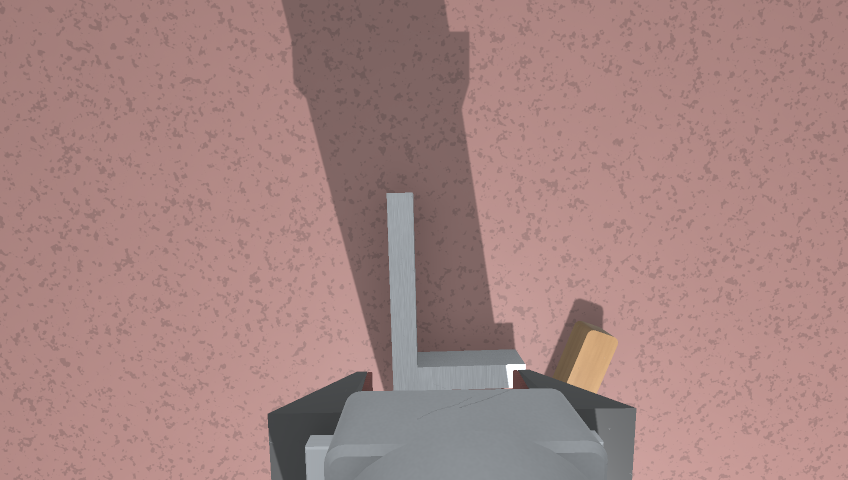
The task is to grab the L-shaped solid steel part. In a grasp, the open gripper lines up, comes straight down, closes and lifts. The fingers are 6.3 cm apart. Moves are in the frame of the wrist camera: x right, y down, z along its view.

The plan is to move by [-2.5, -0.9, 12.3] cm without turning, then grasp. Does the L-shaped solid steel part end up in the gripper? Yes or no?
Yes

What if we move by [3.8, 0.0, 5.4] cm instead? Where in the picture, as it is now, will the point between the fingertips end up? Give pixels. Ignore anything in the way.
[499, 344]

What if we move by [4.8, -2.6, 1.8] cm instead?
[535, 313]

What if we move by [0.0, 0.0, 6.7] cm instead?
[437, 337]

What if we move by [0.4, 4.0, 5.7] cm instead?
[444, 408]
